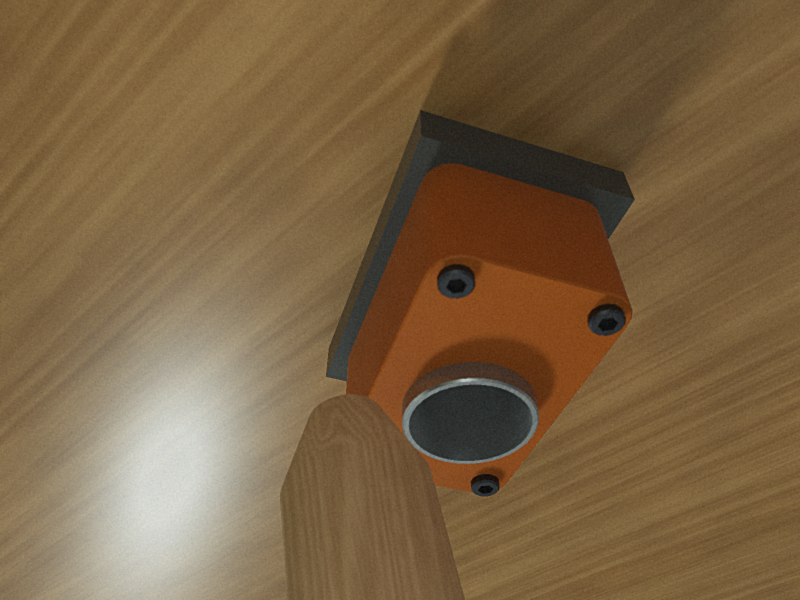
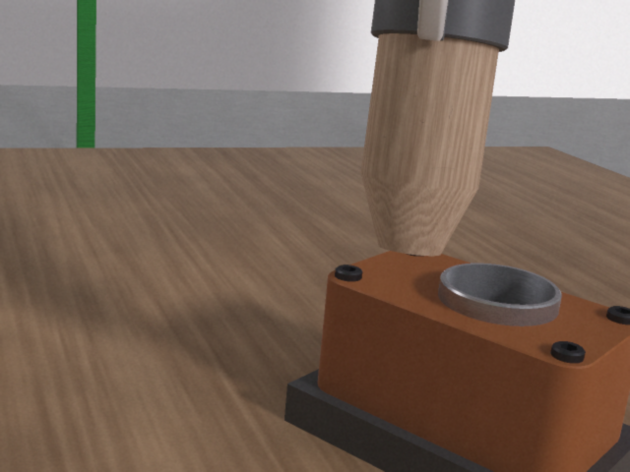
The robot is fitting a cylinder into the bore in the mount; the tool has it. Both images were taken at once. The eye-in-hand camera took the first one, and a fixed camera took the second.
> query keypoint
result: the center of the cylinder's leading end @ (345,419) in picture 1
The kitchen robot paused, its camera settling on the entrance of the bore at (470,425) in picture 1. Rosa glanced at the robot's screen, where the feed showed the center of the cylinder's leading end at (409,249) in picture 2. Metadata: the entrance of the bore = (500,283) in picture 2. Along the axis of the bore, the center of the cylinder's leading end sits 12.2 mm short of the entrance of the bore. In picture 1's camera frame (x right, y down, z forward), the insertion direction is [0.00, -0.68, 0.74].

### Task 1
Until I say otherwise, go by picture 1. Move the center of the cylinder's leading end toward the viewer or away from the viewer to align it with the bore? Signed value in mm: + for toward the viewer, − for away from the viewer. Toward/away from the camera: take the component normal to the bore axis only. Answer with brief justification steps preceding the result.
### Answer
Picture 1: leading end at (345,419), bore at (470,425)
Picture 2: leading end at (409,249), bore at (500,283)
Let g be the gap along the axis, d the offset away from picture 1's camera, and s the offset to the right in picture 1
s ≈ -24.3 mm
In picture 1 it looks -2.6 mm out along the axis: 0.8 g + 0.6 d + 0.06 s = -2.6
In picture 2 it looks -20.2 mm across the axis (right is positive): 1.0 d + 0.1 s = -20.2
Solving: g = 11.9 mm, d = -17.8 mm
=> -17.8
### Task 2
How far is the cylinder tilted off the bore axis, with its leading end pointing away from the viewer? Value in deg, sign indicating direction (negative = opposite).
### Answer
1
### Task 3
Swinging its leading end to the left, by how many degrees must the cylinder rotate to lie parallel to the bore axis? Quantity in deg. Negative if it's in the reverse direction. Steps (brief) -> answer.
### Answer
Leading end at (345,419)
30 mm back along its center line: (370,573)
If it were straight, that would be at (334,579)
The difference has a component of 36.8 px to the right
At about 6.65 px/mm, that's 36.8 / 6.65 = 5.5 mm
Its rear end leans asin(5.5 / 30) = 11° that way, so its leading end points to the left
=> -11
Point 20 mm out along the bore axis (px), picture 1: (478,510)
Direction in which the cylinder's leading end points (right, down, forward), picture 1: [-0.18, -0.64, 0.74]
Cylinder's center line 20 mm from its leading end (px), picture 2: (422,157)
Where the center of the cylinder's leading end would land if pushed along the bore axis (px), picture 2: (403,301)
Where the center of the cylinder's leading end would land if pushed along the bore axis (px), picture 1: (348,369)
